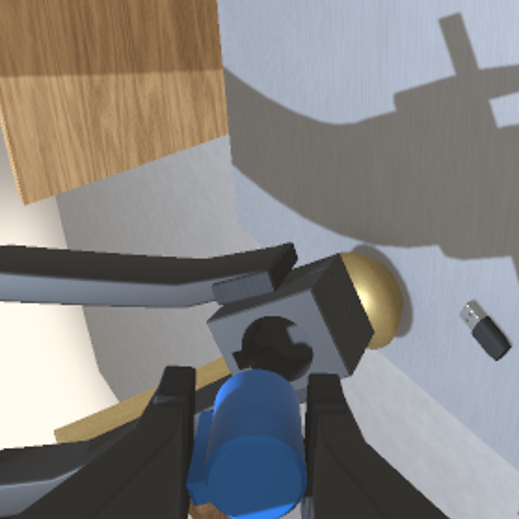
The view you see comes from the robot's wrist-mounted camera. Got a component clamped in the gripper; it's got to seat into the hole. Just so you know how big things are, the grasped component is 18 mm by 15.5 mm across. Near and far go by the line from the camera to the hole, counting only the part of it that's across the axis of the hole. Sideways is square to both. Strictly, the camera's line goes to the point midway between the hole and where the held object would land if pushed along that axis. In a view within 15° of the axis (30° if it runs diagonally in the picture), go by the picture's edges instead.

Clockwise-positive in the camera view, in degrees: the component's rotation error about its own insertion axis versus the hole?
8°
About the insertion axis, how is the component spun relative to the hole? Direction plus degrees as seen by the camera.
CW 8°
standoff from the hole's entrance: 25 mm
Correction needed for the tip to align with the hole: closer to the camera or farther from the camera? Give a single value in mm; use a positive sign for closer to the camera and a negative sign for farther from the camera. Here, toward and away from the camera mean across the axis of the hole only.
-3
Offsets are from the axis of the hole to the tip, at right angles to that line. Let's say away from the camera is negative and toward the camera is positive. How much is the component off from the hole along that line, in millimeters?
+3 mm
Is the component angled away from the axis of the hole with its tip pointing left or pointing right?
left
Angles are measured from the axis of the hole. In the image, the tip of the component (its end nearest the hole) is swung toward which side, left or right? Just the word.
left
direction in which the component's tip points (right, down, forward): [0.00, 0.01, 1.00]
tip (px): (257,406)
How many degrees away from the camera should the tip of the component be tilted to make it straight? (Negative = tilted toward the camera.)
-17°
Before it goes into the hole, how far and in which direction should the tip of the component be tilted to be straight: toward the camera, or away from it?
17° toward the camera
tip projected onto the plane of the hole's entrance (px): (297,350)
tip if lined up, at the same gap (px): (233,405)
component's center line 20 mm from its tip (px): (255,453)
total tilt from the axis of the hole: 21°
